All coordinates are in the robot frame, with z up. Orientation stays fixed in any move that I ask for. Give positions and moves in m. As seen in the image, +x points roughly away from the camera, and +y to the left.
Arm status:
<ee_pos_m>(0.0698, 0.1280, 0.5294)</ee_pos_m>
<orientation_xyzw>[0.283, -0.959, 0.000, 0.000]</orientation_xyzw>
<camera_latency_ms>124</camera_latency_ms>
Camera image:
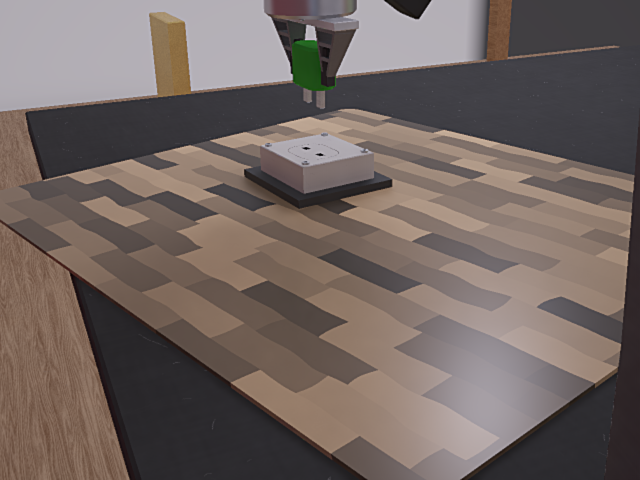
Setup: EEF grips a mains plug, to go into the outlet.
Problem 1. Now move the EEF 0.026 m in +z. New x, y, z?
(0.0698, 0.1280, 0.5554)
